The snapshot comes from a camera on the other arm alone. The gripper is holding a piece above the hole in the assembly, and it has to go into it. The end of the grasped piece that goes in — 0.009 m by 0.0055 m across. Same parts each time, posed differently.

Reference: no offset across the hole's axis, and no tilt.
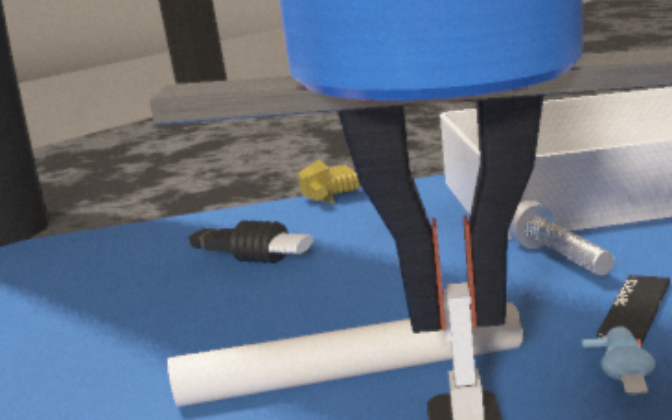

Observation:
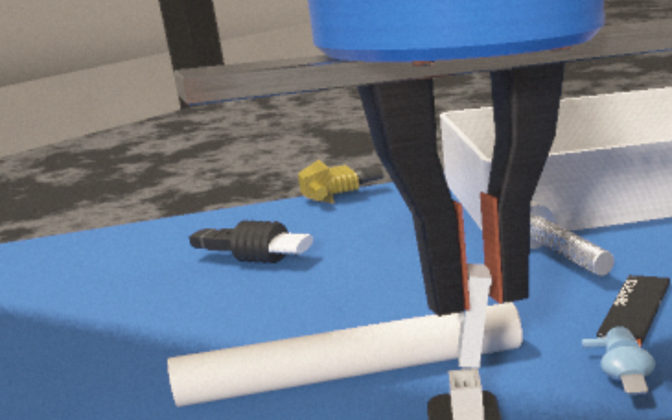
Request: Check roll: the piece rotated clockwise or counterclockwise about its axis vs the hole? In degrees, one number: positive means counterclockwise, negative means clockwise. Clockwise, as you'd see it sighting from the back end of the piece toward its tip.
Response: 1
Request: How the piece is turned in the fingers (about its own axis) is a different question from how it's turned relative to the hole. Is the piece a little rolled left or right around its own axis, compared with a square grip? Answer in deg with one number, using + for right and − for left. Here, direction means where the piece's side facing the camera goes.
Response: -17
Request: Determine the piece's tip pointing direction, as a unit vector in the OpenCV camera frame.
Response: [-0.12, 0.88, 0.45]

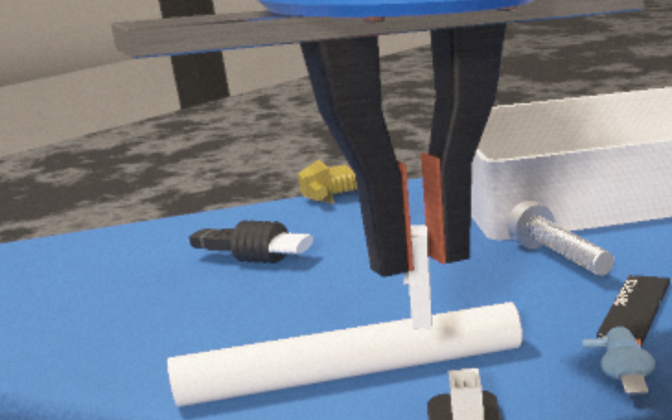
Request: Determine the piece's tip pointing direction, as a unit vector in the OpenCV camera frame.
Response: [0.03, 0.89, 0.45]

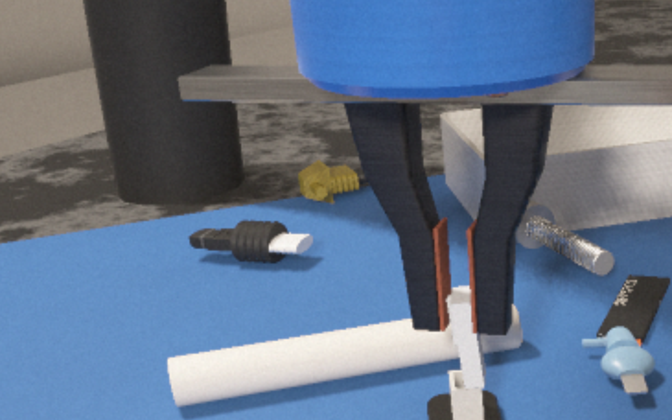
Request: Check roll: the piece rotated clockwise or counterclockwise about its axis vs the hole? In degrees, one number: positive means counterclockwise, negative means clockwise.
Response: -8
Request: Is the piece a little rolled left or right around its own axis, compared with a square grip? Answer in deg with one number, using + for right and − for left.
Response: 11
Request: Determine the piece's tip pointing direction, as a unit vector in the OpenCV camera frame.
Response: [0.12, 0.85, 0.51]

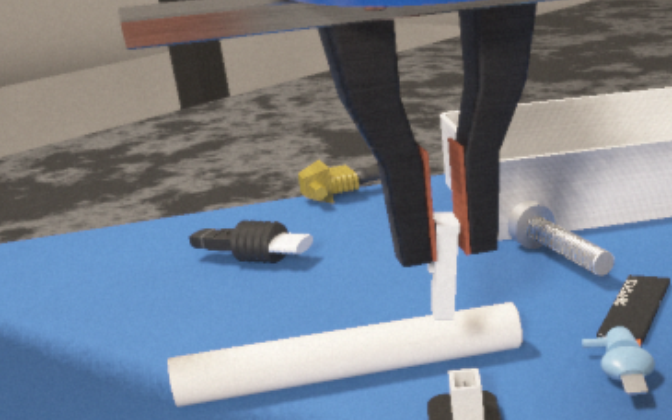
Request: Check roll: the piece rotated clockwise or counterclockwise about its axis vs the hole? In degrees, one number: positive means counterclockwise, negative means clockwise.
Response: 2
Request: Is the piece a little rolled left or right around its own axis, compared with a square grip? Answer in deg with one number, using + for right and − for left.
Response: -13
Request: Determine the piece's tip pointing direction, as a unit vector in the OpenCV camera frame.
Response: [-0.06, 0.88, 0.47]

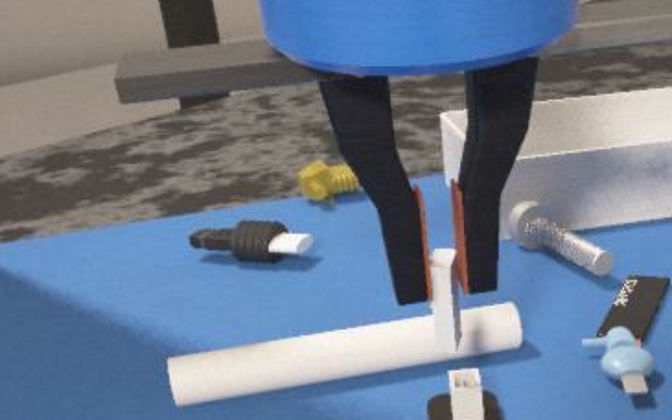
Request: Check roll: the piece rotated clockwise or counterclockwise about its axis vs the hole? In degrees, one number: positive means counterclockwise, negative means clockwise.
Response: -14
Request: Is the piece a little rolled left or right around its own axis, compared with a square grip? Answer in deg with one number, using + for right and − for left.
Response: -22
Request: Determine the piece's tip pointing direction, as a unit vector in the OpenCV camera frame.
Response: [0.04, 0.82, 0.58]

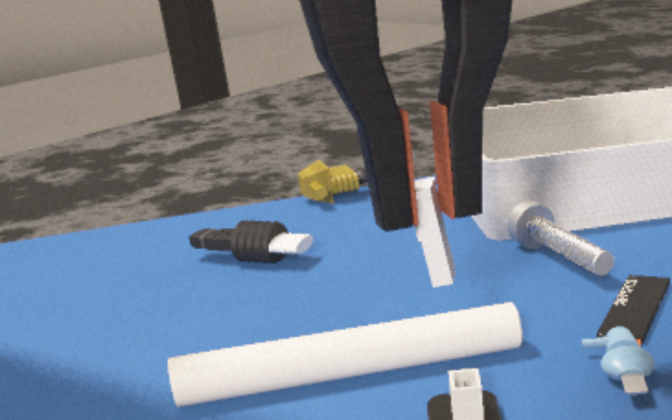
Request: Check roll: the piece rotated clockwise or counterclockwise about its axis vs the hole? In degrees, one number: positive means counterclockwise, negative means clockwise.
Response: -9
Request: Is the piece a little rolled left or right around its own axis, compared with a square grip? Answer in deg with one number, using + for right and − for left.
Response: -27
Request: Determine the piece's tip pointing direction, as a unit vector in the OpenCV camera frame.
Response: [0.20, 0.86, 0.47]

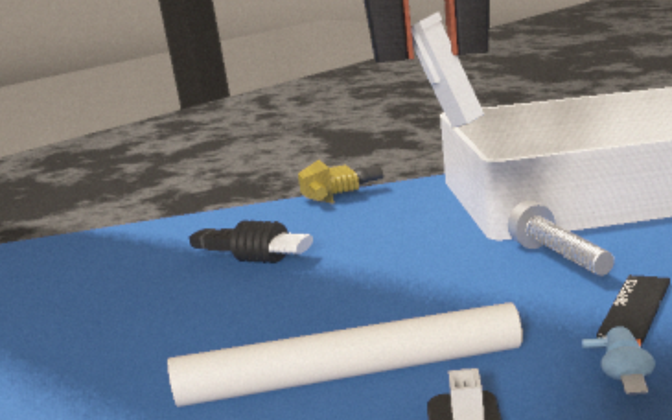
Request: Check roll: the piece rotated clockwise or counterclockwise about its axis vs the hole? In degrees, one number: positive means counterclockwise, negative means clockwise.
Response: 28
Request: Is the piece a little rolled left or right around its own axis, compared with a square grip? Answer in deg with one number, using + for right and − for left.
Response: 21
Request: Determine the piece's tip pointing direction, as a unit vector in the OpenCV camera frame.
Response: [0.43, 0.83, 0.36]
